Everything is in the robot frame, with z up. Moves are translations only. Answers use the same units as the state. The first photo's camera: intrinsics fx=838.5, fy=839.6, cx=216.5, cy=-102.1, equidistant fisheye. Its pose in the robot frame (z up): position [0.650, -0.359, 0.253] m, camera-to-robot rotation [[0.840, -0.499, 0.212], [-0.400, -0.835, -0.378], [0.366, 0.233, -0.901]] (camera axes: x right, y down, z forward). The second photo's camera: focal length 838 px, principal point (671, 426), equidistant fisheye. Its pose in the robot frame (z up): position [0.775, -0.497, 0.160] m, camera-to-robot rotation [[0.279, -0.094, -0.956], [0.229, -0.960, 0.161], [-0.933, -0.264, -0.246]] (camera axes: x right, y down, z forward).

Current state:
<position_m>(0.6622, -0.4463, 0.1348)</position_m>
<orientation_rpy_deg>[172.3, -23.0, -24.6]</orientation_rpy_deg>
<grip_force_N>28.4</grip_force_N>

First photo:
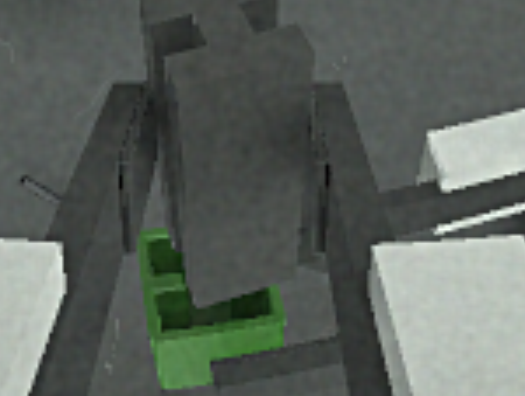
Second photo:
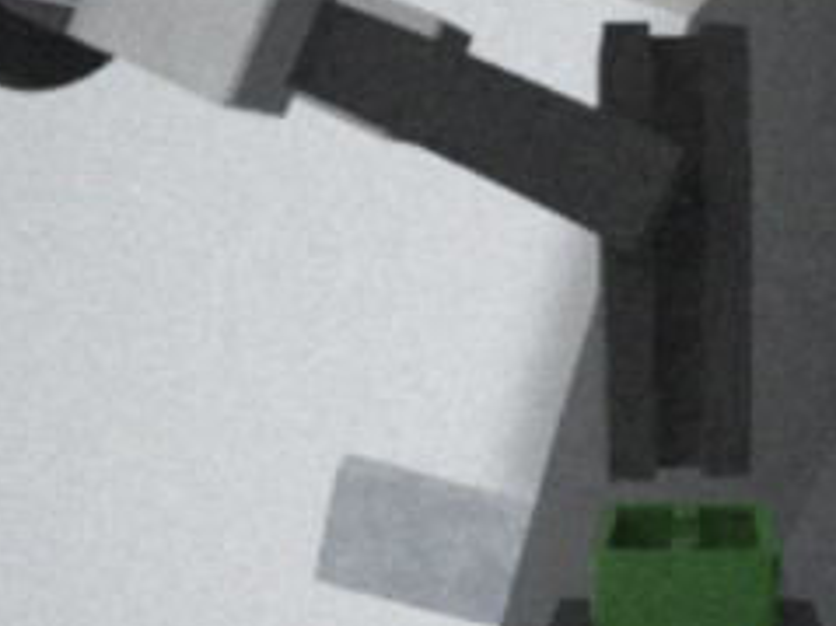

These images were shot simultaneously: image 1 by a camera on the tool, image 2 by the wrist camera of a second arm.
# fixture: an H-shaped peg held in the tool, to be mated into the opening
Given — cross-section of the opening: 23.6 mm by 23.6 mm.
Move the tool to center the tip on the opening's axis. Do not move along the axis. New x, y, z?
(0.6587, -0.4443, 0.1318)
